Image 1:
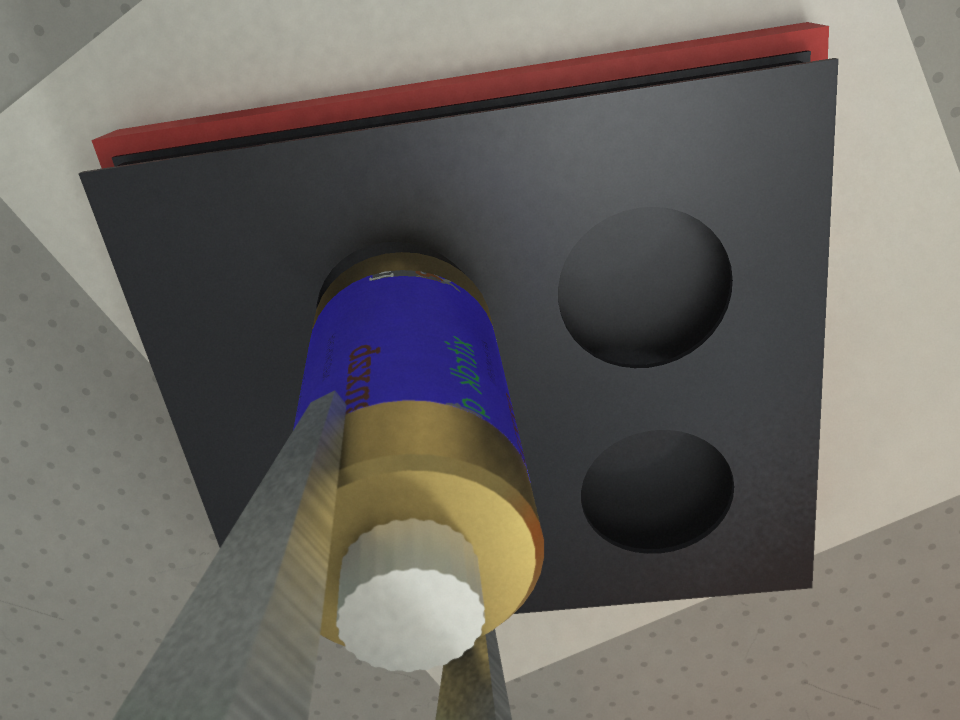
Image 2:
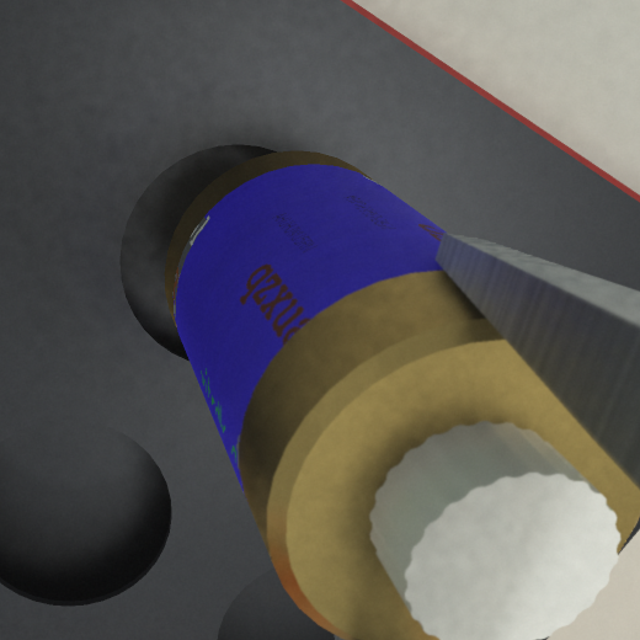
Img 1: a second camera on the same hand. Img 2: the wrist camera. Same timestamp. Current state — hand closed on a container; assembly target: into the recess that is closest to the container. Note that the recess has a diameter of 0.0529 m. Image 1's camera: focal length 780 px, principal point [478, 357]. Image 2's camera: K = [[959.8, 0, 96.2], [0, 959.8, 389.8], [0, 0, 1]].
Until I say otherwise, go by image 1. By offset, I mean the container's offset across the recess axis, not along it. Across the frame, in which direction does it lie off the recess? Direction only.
right
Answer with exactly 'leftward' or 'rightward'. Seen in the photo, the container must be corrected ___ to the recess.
leftward
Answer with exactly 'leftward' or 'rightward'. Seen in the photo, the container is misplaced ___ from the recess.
rightward
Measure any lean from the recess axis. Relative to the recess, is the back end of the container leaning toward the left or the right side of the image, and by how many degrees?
Toward the right side, 8 degrees
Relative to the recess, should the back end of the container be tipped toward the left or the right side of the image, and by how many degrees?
Toward the left side, 8 degrees
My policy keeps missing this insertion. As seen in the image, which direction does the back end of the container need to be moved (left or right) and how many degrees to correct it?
Left, 8 degrees
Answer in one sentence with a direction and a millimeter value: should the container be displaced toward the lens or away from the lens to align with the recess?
It should be displaced 7 mm away from the lens.
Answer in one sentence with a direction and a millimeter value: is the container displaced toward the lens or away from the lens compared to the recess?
It is displaced 7 mm toward the lens.
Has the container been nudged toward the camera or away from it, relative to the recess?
Toward it
